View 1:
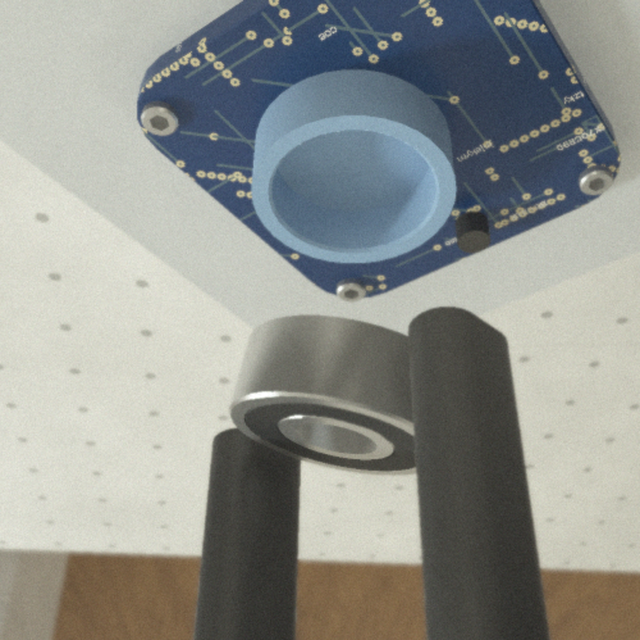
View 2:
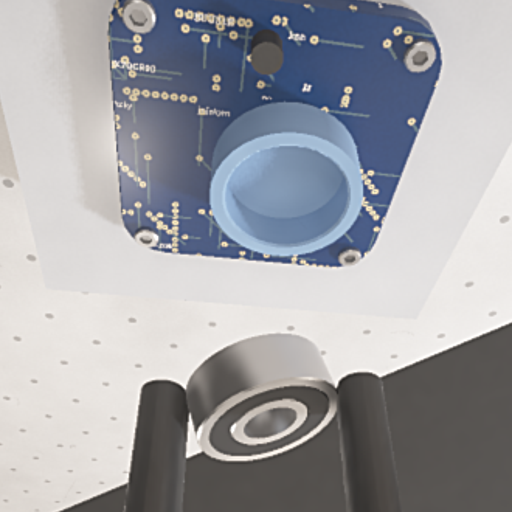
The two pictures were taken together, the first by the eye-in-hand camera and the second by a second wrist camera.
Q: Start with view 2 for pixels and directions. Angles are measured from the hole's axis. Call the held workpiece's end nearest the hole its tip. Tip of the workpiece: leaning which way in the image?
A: Left

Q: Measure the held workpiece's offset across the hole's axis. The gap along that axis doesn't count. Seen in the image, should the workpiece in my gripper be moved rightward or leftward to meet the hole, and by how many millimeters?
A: Rightward, 6.7 mm

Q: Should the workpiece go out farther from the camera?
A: No

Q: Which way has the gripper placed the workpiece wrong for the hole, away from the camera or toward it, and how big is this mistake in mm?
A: Away from the camera, 7.8 mm.
